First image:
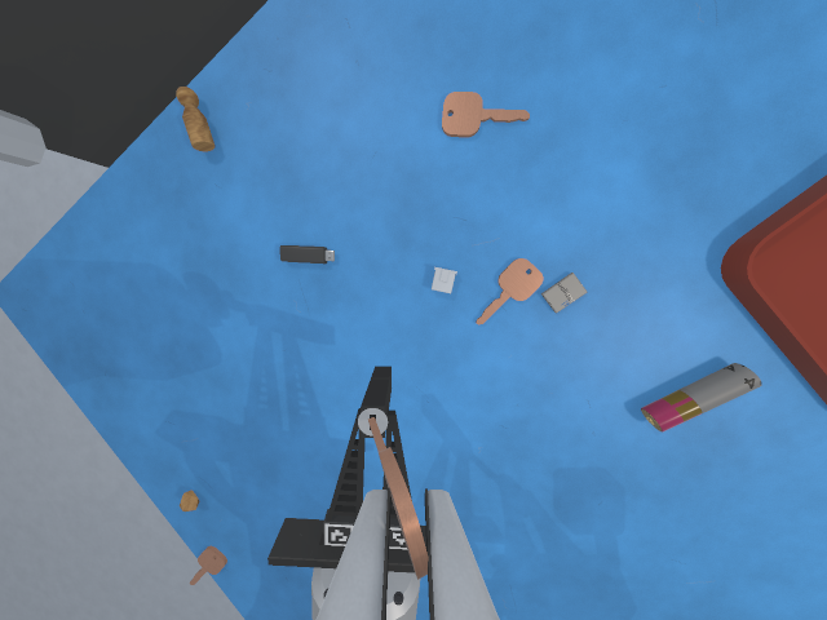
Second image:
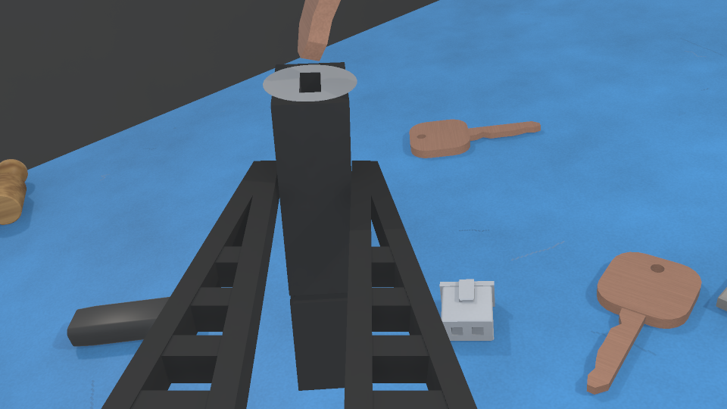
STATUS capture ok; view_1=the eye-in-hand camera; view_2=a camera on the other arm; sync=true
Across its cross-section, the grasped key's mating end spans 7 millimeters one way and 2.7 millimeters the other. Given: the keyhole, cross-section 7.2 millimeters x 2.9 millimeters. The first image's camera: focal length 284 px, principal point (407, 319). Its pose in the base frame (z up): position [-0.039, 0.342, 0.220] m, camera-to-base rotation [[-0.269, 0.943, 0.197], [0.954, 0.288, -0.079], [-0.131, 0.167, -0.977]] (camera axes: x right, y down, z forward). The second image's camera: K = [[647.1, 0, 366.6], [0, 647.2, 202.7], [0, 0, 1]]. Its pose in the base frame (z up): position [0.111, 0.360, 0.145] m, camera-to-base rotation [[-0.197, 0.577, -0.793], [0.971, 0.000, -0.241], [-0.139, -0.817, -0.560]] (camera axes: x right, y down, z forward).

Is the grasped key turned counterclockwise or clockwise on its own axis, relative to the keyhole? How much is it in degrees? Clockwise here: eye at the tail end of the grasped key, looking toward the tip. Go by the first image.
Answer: 13° counterclockwise

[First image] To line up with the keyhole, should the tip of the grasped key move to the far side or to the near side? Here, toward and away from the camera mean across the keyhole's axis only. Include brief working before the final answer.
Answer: The first image: tip at (371, 421), keyhole at (372, 422)
The second image: tip at (308, 56), keyhole at (310, 82)
Let g be the gap along the axis, d the offset away from the first image's camera, and s the offset to the right in the first image
s ≈ -0.5 mm
In the first image it looks -0.2 mm out along the axis: 0.49 g + 0.87 d = -0.2
In the second image it looks 3.6 mm out along the axis: 0.93 g - 0.37 d - 0.1 s = 3.6
Solving: g = 3.0 mm, d = -1.9 mm
So: far side

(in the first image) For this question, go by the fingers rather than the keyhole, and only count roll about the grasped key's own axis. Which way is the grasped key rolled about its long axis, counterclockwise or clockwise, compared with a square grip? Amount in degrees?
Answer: 13° counterclockwise

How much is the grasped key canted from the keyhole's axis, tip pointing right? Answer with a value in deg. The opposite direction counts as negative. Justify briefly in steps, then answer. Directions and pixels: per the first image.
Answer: Tip at (371, 421)
50 mm back along its center line: (408, 524)
If it were straight, that would be at (346, 525)
The difference has a component of 61.5 px right
At about 3.97 px/mm, that's 61.5 / 3.97 = 15.5 mm
Its tail end leans asin(15.5 / 50) = 18° that way, so its tip points left
So: -18
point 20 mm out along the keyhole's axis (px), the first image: (366, 450)
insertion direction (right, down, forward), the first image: [0.00, -0.15, 0.99]
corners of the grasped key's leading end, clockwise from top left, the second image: (297, 51), (316, 54), (319, 61), (300, 58)
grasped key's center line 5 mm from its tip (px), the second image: (317, 22)
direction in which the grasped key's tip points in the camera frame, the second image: [-0.30, 0.79, 0.54]
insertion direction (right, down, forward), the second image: [0.01, 0.84, 0.55]
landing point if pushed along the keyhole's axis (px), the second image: (309, 76)
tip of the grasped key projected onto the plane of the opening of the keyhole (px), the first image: (372, 417)
